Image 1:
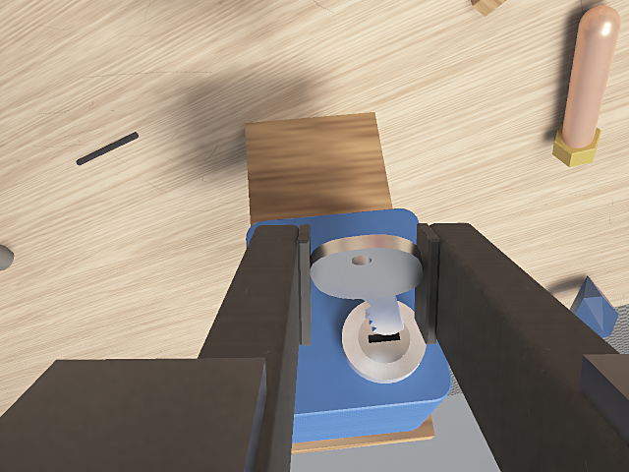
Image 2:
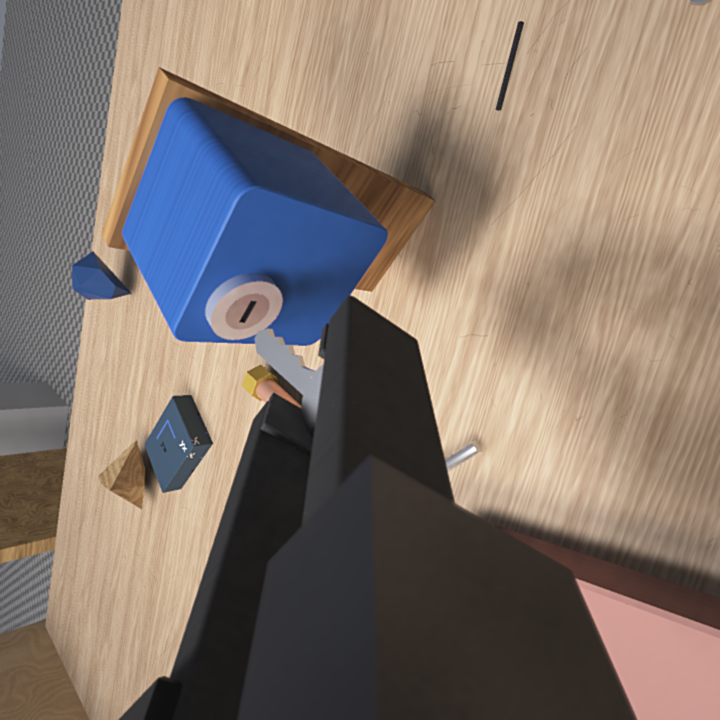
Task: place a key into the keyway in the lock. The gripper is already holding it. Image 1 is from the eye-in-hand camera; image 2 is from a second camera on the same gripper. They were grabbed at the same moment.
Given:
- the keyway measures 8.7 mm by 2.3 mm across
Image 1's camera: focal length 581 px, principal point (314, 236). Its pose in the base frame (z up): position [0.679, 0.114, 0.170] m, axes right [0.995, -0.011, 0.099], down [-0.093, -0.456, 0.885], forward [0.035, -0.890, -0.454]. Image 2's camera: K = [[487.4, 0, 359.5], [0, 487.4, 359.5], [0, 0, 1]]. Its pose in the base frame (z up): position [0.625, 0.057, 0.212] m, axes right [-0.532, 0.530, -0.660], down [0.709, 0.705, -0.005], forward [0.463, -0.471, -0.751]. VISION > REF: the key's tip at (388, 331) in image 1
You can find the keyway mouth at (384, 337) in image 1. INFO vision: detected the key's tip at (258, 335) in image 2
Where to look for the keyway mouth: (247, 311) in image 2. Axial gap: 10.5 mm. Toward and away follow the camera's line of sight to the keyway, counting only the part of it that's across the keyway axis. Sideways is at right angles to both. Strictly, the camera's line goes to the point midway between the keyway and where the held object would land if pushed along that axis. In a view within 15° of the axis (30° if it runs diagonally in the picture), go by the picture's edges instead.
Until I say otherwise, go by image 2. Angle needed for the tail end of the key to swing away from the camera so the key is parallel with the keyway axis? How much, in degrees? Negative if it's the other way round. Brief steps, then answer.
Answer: Tip at (258, 335)
20 mm back along its center line: (301, 372)
If it were straight, that would be at (290, 385)
The difference has a component of 3.2 px toward the camera
At about 1.88 px/mm, that's 3.2 / 1.88 = 1.7 mm
Its tail end leans asin(1.7 / 20) = 5° that way, so its tip points away from the camera
Answer: 5

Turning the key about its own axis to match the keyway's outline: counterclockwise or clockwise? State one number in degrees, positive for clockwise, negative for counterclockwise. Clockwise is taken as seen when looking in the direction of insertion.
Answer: -5

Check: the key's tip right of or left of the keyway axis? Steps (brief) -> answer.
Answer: Tip at (258, 335), keyway at (247, 311)
Gap along the axis ≈ 10.5 mm
Pushed straight in, it lands at (243, 311)
Its miss has a component of 3.4 px left
Scale that way ≈ 3.35 px/mm
Offset = 3.4 / 3.35 = 1.0 mm
Answer: Left

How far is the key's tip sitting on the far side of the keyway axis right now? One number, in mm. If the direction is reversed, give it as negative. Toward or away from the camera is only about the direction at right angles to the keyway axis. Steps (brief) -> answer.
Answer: Image 2: tip at (258, 335), keyway at (247, 311)
Image 1: tip at (388, 331), keyway at (384, 337)
Let g be the gap along the axis, d the offset away from image 2's camera, and s the offset to the right in image 2
s ≈ -1.0 mm
In image 2 it looks 7.3 mm out along the axis: 0.77 g + 0.64 d = 7.3
In image 1 it looks 1.9 mm out along the axis: 0.31 g + 0.92 d + 0.25 s = 1.9
Solving: g = 10.5 mm, d = -1.2 mm
Answer: -1.2

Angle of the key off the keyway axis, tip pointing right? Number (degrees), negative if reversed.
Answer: -12

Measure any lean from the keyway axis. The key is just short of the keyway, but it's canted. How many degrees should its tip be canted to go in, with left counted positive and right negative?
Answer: -12°
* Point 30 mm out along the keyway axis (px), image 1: (396, 298)
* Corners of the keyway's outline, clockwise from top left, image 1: (367, 335), (399, 332), (400, 340), (368, 343)
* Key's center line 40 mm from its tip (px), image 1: (363, 260)
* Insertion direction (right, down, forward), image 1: [0.01, 0.46, 0.89]
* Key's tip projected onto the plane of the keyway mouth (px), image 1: (384, 343)
